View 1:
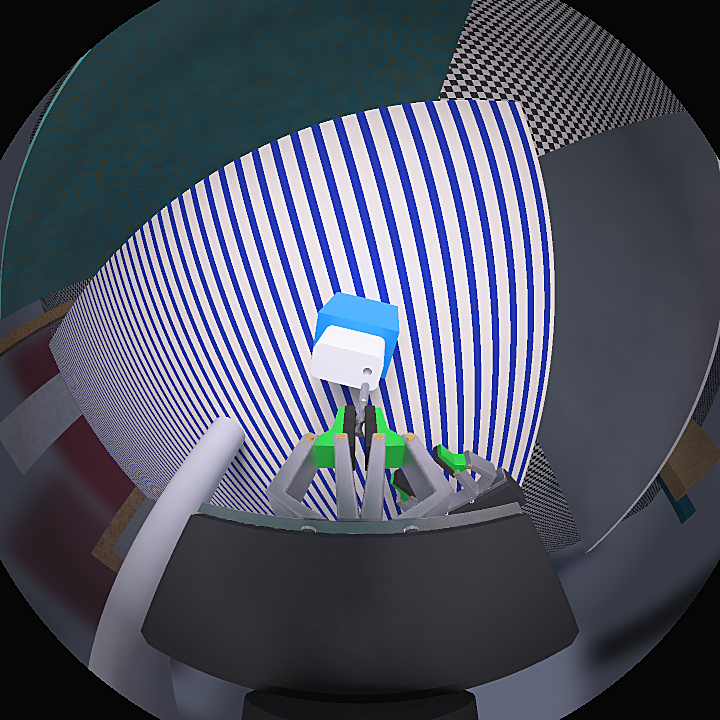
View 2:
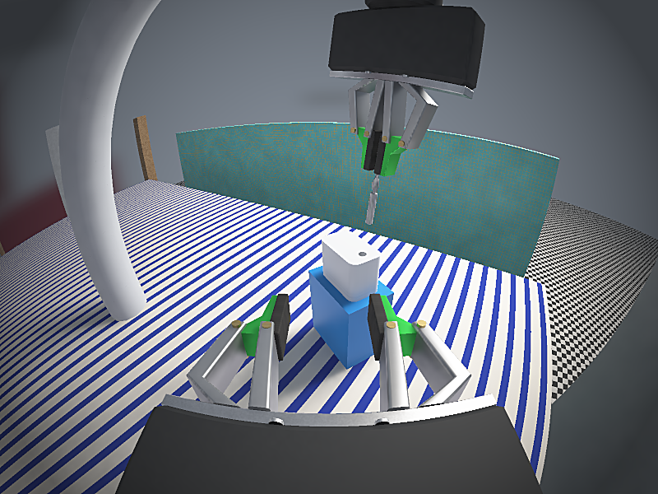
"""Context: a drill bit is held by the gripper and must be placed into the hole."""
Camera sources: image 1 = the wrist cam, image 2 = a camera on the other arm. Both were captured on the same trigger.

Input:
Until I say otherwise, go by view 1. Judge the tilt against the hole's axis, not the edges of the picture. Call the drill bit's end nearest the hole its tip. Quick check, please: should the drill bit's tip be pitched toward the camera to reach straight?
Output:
Yes
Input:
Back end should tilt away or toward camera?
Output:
away
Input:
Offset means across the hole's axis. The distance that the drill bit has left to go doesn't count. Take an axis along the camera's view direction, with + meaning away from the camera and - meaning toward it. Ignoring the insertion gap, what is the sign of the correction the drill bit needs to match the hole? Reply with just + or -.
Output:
+
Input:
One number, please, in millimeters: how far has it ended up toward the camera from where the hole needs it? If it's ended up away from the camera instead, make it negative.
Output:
+6 mm
